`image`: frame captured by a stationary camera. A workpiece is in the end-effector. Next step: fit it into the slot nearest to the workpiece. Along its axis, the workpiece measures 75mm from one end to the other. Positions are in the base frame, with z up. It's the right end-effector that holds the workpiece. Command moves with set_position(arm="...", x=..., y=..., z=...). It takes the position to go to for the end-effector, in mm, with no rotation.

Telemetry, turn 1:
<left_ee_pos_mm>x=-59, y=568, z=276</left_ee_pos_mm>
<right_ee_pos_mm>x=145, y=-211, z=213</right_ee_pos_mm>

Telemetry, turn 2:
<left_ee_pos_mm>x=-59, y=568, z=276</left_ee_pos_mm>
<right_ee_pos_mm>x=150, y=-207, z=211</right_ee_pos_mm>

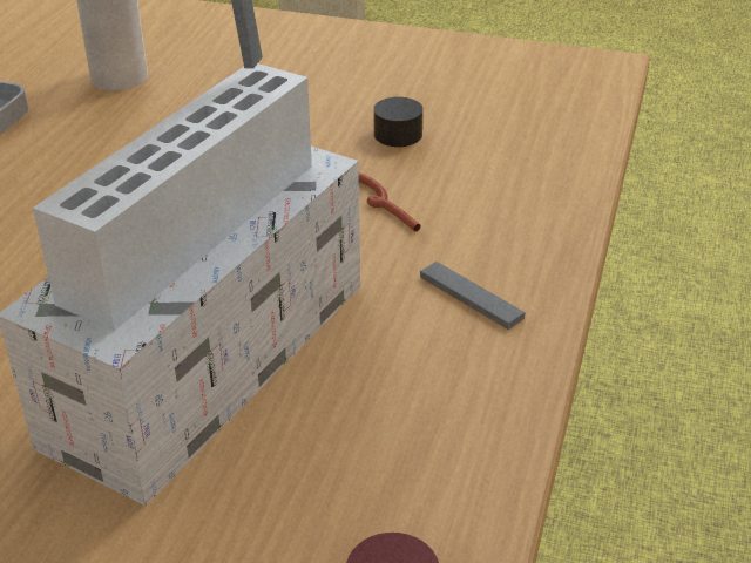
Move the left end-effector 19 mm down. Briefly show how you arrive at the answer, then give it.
Now at x=-59, y=568, z=276
Move by x=0, y=0, z=-19
x: -59 + 0 = -59
y: 568 + 0 = 568
z: 276 - 19 = 257
So: set_position(arm="left", x=-59, y=568, z=257)
